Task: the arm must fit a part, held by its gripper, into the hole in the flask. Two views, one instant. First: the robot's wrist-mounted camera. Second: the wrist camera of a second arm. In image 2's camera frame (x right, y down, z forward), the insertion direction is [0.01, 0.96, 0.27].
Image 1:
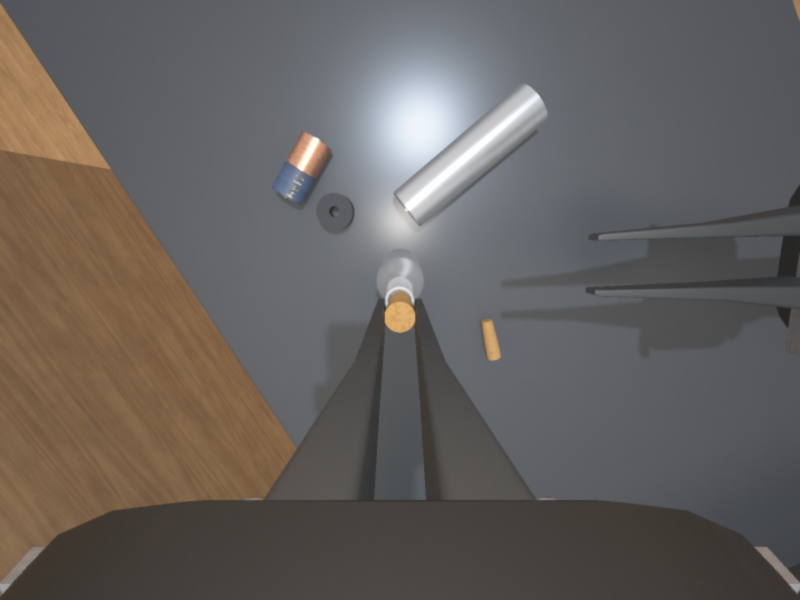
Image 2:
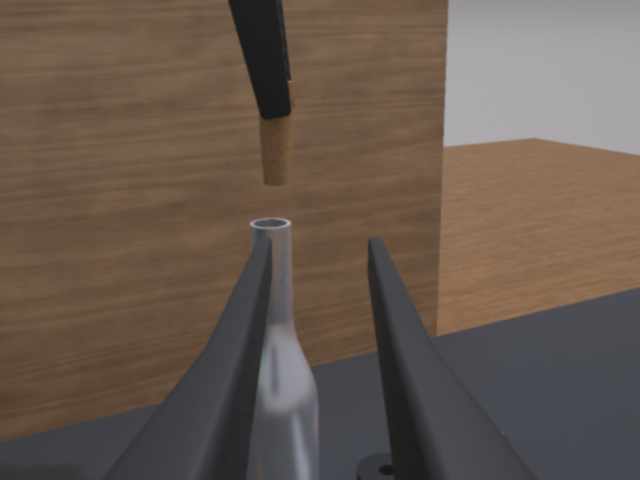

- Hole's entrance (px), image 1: (399, 300)
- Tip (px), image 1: (400, 300)
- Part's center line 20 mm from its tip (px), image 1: (400, 309)
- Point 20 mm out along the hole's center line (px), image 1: (399, 309)
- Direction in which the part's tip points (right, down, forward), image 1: [0.01, -0.18, 0.98]
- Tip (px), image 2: (277, 183)
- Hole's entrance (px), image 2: (270, 223)
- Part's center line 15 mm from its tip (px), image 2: (276, 139)
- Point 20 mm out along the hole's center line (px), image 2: (268, 167)
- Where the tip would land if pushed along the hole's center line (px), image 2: (278, 223)
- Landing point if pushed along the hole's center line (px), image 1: (400, 295)
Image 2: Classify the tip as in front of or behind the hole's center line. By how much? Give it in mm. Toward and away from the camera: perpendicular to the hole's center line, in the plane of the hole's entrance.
0.9 mm in front
